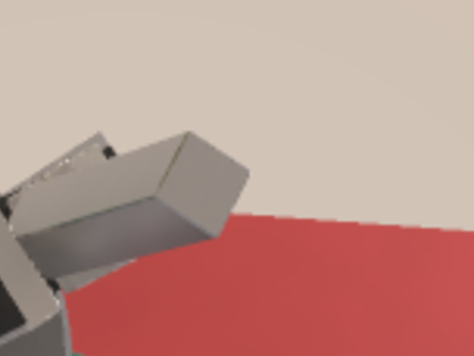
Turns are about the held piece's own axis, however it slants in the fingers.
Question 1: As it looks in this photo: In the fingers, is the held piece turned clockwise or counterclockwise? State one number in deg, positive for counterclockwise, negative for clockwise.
28

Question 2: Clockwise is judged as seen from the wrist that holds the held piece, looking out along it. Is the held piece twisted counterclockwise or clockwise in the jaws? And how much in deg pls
Clockwise, 28°

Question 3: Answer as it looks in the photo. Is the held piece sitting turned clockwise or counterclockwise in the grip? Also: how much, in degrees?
Counterclockwise, 28°
